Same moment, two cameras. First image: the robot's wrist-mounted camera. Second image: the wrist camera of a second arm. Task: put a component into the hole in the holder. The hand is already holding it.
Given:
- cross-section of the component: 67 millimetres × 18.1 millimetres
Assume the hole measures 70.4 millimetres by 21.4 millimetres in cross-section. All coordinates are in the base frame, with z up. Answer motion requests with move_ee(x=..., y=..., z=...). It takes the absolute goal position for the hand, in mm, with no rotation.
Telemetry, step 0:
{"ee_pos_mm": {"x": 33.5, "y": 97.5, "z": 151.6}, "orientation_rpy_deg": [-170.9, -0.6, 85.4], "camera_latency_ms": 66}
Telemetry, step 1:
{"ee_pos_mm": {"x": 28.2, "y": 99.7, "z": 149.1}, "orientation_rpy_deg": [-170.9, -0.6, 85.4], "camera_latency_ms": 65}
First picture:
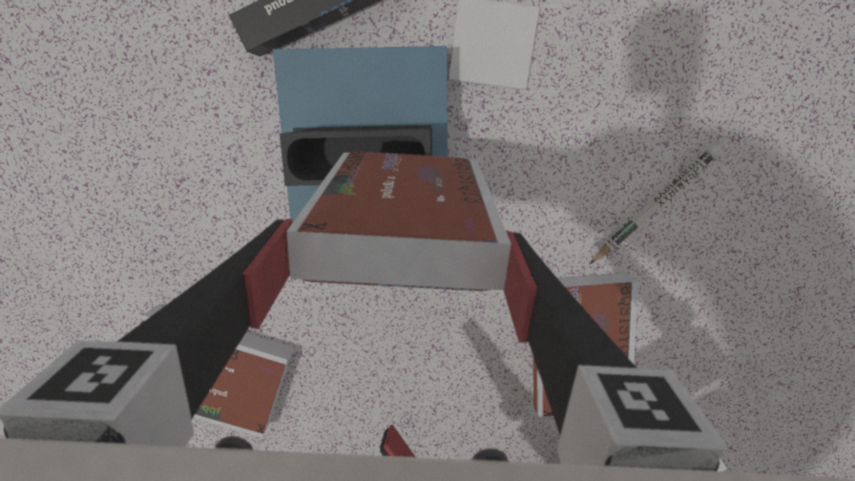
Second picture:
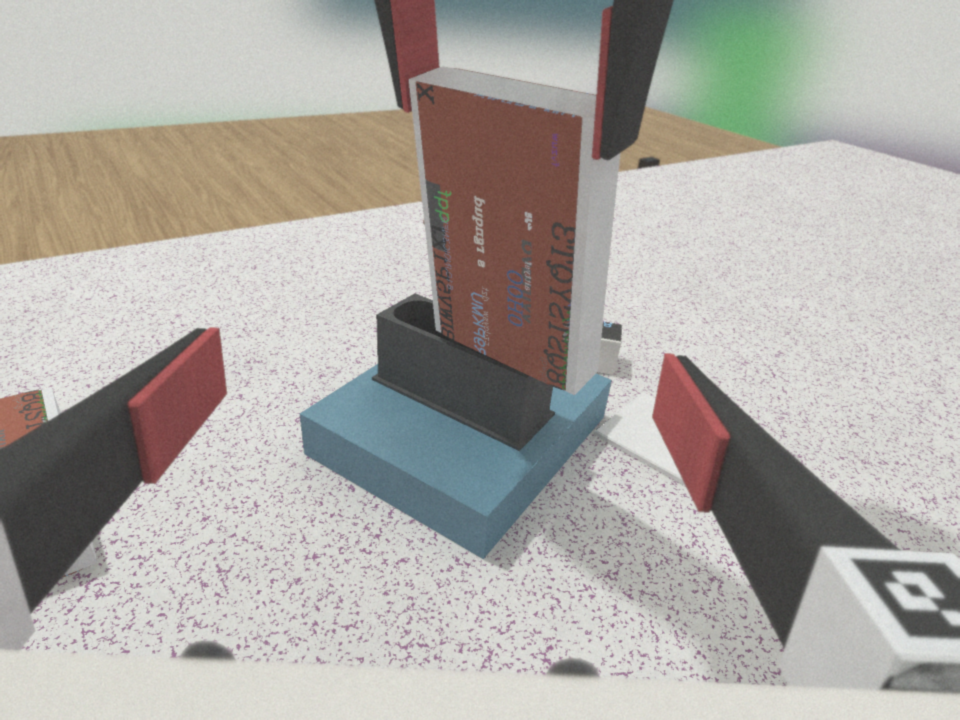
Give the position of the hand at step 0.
{"x": 33.5, "y": 97.5, "z": 151.6}
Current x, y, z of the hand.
{"x": 28.2, "y": 99.7, "z": 149.1}
